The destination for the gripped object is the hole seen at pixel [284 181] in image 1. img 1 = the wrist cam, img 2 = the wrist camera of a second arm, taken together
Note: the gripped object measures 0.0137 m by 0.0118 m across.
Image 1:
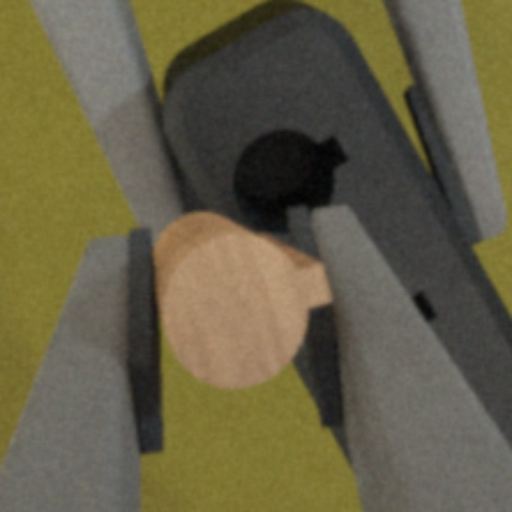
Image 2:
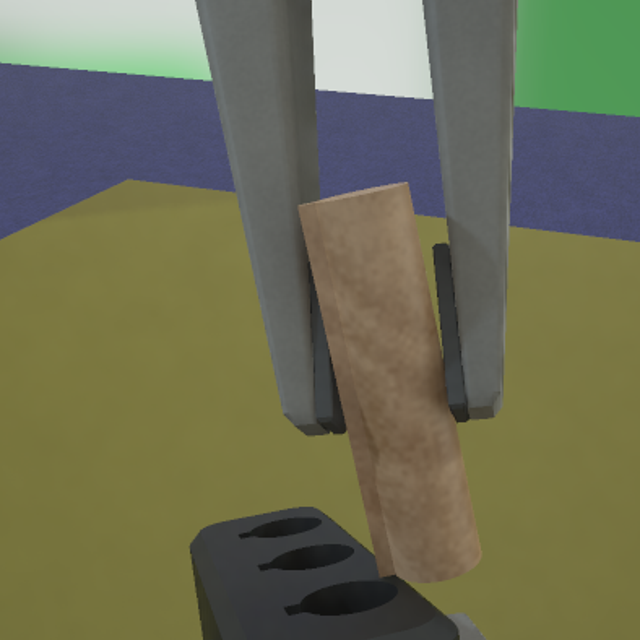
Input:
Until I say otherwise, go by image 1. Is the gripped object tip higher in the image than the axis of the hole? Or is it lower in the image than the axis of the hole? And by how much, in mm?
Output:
lower, 9.1 mm

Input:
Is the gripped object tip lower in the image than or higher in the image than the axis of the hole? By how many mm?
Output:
lower, 9.1 mm

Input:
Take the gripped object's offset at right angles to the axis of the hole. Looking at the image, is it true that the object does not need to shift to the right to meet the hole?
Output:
No

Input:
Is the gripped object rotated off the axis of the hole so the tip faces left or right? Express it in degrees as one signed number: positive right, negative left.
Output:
-1

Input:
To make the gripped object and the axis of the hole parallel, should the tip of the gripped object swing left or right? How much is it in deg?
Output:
right, 1°

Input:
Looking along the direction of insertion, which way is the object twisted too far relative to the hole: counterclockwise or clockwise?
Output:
clockwise

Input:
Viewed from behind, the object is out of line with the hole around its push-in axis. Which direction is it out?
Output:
Clockwise

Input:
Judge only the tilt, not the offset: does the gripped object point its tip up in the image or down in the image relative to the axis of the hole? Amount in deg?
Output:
down, 10°

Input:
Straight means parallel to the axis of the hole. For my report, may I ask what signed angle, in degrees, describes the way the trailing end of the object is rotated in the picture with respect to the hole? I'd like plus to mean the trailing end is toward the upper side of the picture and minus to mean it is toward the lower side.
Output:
+10°
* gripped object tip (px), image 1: [201, 264]
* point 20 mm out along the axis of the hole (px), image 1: [302, 218]
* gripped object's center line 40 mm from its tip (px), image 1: [227, 299]
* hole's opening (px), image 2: [348, 597]
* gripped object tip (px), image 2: [437, 560]
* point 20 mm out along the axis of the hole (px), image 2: [326, 438]
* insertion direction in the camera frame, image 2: [0.14, 0.99, 0.02]
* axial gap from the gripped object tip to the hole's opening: 1.2 mm
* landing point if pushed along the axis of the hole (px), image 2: [438, 569]
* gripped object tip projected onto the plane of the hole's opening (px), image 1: [201, 262]

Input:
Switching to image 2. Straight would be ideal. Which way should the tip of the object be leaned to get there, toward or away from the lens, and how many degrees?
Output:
Toward the lens, 9°
